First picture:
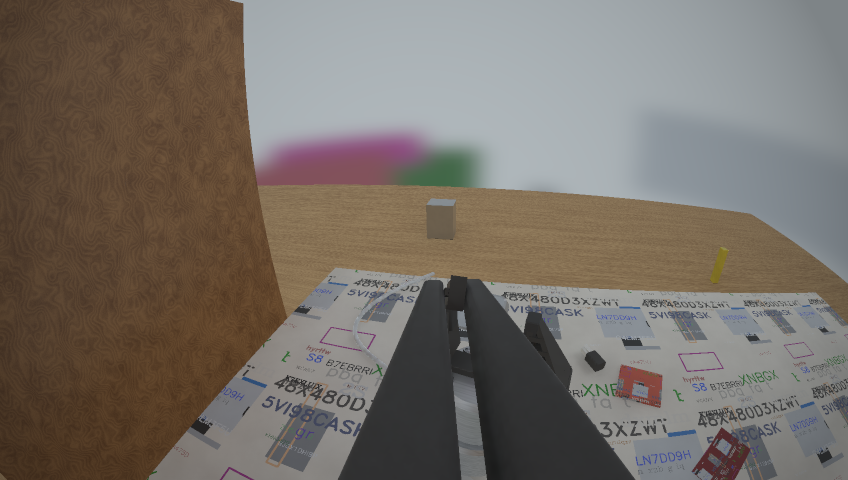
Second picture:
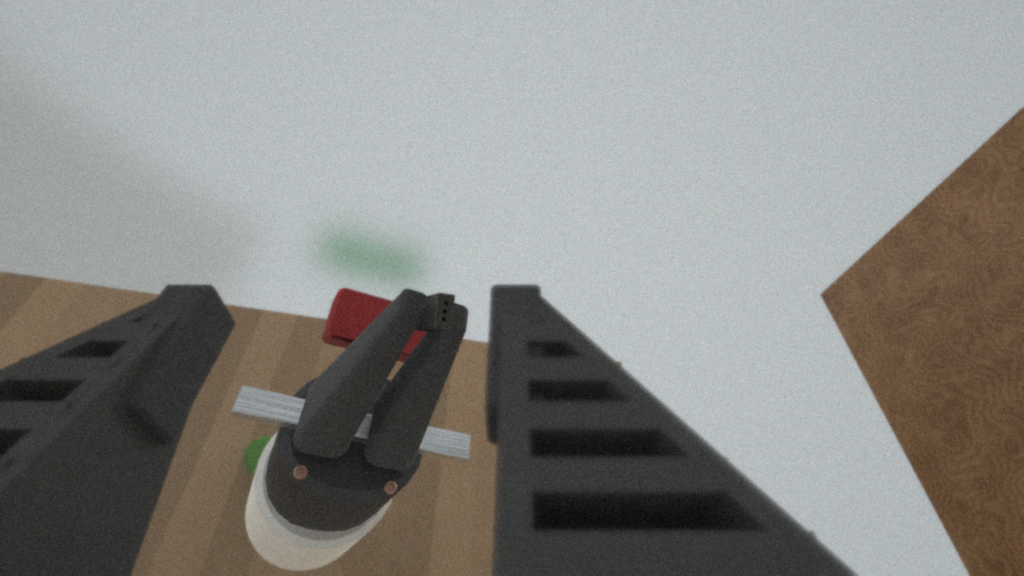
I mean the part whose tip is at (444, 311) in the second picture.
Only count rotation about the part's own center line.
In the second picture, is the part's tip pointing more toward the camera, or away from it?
Toward
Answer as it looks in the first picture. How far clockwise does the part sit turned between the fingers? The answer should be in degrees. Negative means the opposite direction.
9
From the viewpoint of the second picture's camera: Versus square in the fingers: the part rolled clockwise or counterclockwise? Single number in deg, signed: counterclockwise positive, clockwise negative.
9
